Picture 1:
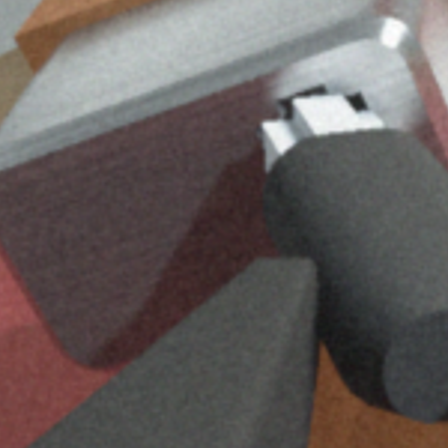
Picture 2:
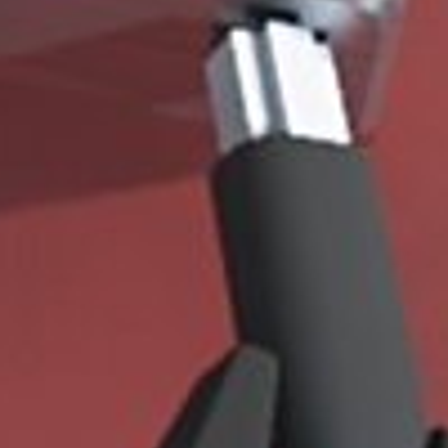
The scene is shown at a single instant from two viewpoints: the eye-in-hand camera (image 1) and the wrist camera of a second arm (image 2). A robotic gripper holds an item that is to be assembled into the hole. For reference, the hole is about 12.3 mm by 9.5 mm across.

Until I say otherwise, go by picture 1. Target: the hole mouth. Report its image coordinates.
(321, 139)

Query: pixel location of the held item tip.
(319, 146)

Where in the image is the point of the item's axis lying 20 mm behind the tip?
(362, 211)

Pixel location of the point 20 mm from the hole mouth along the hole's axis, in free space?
(300, 226)

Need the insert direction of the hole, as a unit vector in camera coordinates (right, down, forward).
[0.00, -0.47, 0.88]

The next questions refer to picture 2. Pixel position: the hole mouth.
(268, 39)

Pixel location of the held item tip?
(266, 53)

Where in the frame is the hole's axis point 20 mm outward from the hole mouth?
(238, 186)

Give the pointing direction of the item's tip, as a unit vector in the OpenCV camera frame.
[-0.07, -0.81, 0.59]

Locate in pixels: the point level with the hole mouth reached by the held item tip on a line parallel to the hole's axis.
(269, 38)

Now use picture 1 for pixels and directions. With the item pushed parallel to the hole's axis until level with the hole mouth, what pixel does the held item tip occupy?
(321, 138)

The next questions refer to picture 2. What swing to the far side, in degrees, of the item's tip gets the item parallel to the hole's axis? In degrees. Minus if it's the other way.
0.8

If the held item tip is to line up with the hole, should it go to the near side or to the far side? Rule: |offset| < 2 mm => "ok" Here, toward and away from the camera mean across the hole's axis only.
ok

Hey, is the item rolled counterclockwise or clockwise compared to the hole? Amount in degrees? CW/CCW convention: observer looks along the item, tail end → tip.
clockwise, 20.8°

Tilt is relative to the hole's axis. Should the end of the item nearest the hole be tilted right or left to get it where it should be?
right

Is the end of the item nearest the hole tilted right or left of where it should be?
left
